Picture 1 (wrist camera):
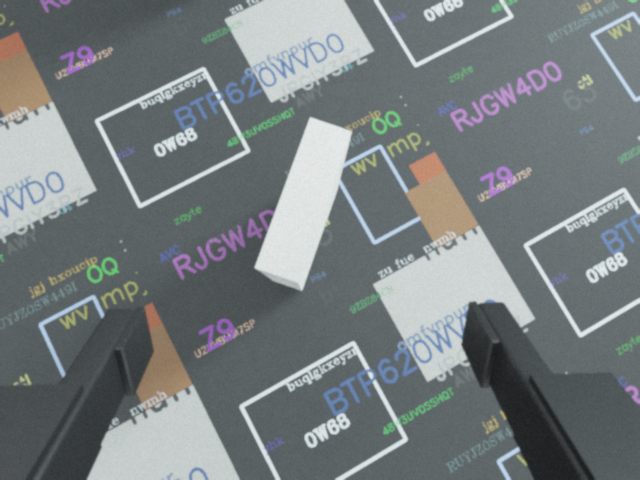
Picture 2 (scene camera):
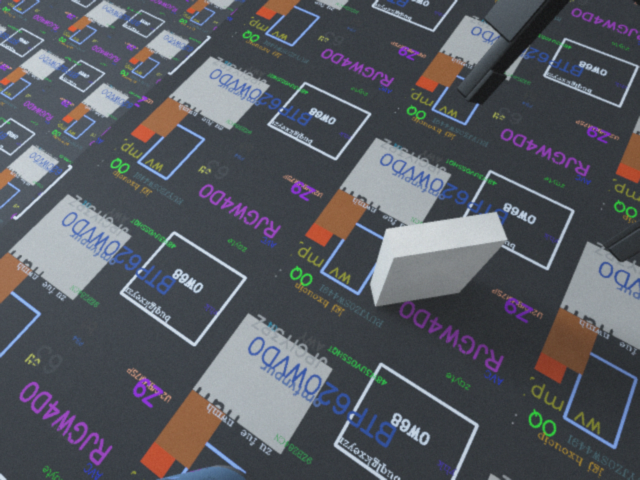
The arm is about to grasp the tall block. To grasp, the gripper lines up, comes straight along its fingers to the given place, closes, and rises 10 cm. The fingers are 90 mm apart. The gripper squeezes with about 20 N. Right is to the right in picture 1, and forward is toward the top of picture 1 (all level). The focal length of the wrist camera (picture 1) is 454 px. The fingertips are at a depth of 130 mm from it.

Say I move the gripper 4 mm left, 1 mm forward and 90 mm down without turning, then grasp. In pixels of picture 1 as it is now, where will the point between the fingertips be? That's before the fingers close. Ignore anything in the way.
[301, 315]

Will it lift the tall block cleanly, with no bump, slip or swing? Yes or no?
No
